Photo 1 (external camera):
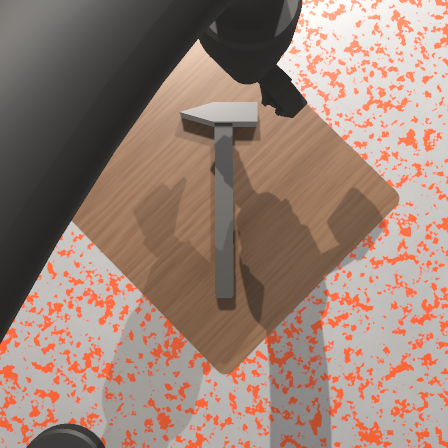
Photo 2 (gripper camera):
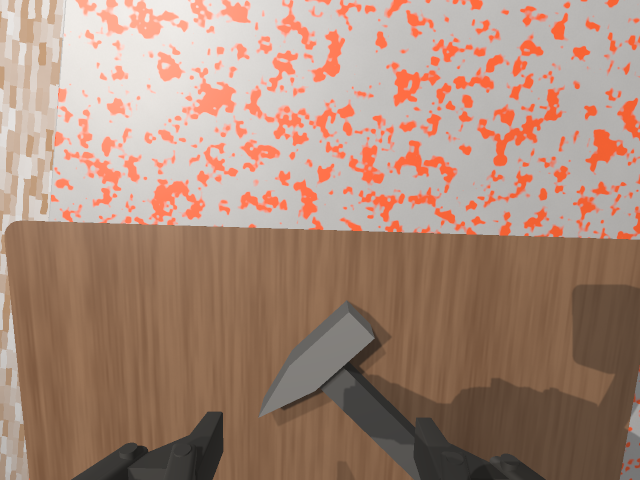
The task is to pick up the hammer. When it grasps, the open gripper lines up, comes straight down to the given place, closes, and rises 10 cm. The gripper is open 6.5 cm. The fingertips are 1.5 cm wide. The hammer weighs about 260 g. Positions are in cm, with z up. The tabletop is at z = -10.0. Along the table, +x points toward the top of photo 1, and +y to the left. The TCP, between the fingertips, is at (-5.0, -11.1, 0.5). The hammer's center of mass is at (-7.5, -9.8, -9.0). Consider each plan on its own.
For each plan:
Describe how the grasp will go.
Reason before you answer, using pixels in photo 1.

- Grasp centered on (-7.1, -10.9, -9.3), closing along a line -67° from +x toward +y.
Open fingertips: (208, 135) and (263, 112)
Their height above the table: 0.7 cm
Way in: clear.
The fingers overlap it by 1.4 cm from their tips.
Width at the pads: 5.4 cm
Once gripped, the pads press on it about 15° from head-on.
Weight: about 260 g
Center of mass: (225, 126), 1.0 cm horizontally from the middle of where it's gripped
The pads can hold that.
Answer: It's held firmly, and lifts cleanly.

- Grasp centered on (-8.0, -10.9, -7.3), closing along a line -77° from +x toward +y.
Open fingertips: (205, 134) and (266, 120)
Their height above the table: 2.7 cm
Way in: clear.
Between the pads: nothing. They close 0.6 cm short of it.
Answer: The fingers miss it, and close on air.

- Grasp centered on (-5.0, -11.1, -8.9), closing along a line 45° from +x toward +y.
Open fingertips: (216, 82) and (259, 124)
Their height above the table: 1.1 cm
Way in: clear.
The fingers overlap it by 1.0 cm from their tips.
Width at the pads: 3.1 cm
Once gripped, the pads press on it about 5° from head-on.
Weight: about 260 g
Center of mass: (225, 126), 2.7 cm horizontally from the middle of where it's gripped
The pads can hold that.
Answer: It's held firmly, and lifts cleanly.
